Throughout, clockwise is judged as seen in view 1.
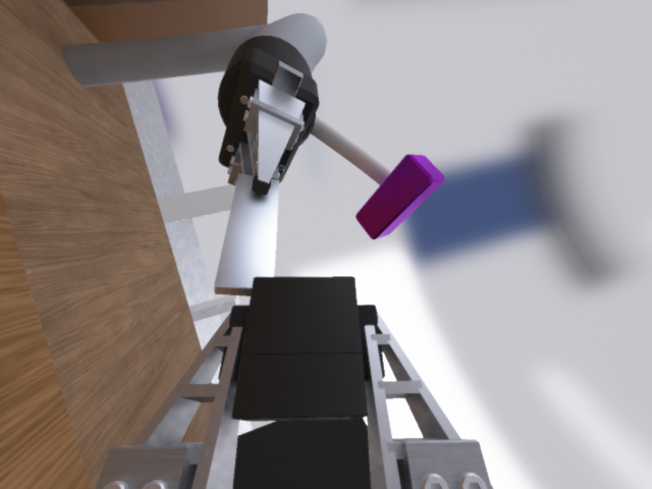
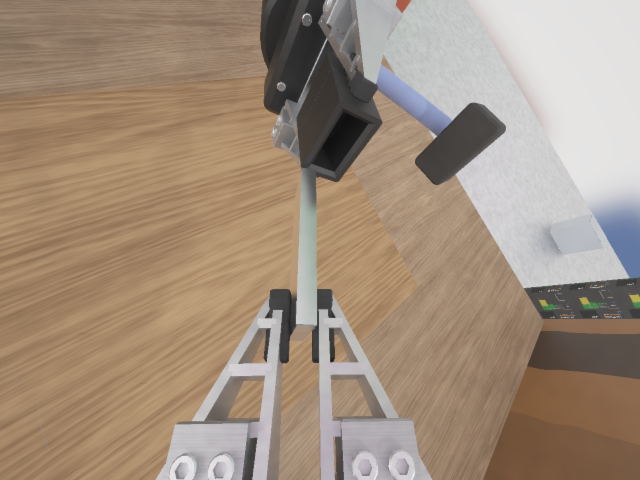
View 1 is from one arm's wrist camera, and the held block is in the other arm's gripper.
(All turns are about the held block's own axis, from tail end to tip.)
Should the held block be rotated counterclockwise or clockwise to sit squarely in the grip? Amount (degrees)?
12° clockwise
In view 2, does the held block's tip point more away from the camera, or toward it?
Away
